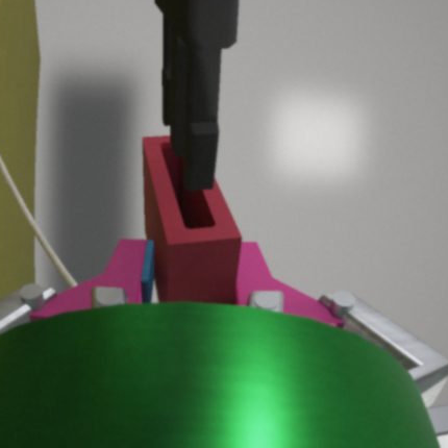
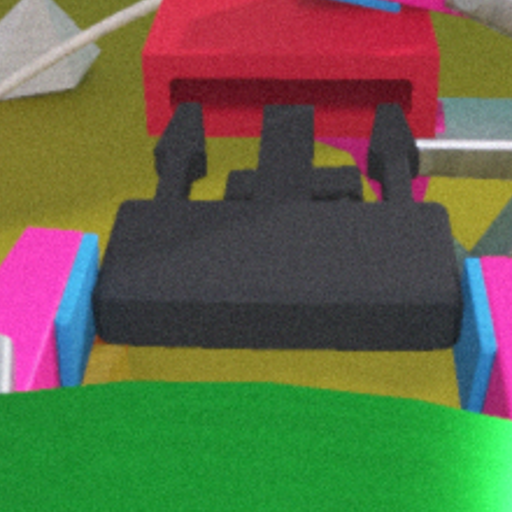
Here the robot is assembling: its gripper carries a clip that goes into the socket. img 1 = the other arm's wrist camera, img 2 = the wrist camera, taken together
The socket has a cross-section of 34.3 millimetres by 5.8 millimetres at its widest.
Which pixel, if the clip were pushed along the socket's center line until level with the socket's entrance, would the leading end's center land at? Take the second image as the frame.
(290, 97)

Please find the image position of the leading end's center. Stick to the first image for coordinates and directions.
(184, 150)

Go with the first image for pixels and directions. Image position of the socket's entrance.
(183, 178)

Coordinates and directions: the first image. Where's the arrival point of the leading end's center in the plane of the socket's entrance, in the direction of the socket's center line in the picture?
(183, 178)

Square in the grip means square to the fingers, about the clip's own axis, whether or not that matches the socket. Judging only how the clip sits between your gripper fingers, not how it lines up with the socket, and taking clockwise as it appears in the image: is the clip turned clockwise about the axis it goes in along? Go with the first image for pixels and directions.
No

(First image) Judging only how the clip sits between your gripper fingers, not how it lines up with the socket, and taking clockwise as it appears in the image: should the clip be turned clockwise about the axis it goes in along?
Yes

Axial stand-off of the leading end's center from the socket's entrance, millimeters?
6.7 mm

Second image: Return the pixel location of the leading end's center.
(289, 119)

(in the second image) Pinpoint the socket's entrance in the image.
(290, 97)

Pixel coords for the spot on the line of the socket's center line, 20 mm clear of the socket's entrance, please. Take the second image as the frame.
(286, 169)

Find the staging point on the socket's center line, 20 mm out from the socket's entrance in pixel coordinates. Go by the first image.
(186, 87)

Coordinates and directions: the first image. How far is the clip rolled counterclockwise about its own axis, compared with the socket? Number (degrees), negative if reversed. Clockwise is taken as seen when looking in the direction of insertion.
0.0

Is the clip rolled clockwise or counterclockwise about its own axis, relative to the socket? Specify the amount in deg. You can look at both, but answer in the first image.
0.0°

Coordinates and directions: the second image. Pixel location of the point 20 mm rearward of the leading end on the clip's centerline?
(284, 198)

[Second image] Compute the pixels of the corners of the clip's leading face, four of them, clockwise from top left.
(177, 102), (401, 103), (399, 135), (179, 134)

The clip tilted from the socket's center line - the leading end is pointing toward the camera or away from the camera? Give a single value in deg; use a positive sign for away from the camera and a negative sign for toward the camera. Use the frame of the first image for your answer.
0.0

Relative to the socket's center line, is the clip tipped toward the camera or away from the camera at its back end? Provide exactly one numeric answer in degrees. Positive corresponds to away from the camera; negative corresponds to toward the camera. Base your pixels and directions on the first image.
0.0

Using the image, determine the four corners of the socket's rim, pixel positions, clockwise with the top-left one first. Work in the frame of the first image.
(158, 142), (182, 141), (217, 226), (185, 229)

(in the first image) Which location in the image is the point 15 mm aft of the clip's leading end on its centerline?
(186, 79)
